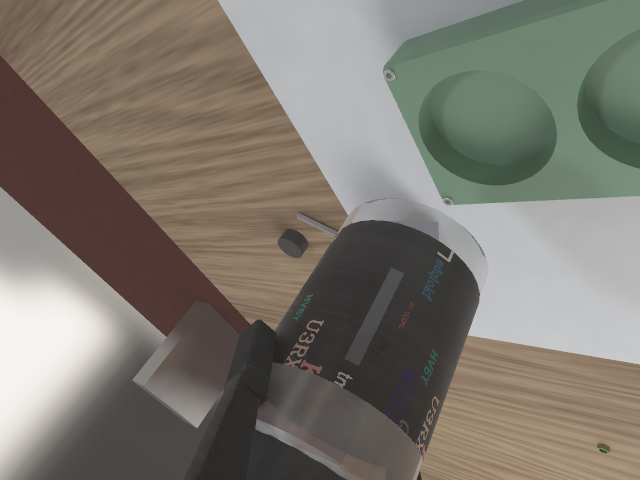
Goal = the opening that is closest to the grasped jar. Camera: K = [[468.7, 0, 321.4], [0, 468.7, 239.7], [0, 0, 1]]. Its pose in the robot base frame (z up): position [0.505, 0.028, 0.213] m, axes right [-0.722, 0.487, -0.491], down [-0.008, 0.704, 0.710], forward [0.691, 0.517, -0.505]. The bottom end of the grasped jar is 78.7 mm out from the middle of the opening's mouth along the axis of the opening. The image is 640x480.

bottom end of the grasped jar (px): (413, 252)
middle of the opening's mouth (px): (482, 133)
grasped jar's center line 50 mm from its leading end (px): (363, 353)
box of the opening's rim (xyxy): [418, 71, 556, 185]
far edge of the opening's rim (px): (458, 176)
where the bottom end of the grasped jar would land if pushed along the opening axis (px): (475, 136)

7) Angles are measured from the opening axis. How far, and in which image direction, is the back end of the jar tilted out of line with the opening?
1.8° to the right

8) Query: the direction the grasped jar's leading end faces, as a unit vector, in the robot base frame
[0.06, 0.02, -1.00]

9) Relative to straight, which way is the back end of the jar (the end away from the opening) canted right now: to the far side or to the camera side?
Camera side

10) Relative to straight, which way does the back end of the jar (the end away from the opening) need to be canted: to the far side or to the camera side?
Far side

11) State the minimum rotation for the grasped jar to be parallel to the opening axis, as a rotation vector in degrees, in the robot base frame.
[-1, 3, 0]

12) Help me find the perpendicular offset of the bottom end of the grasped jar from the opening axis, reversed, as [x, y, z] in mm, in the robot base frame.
[-3.9, -1.4, 0.0]

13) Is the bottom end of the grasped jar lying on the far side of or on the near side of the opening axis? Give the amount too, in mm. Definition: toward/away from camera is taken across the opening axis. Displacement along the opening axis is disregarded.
far side, 3.6 mm

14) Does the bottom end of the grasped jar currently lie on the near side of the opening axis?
no

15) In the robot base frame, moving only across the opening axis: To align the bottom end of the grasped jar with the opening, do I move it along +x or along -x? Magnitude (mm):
-x, 3.9 mm
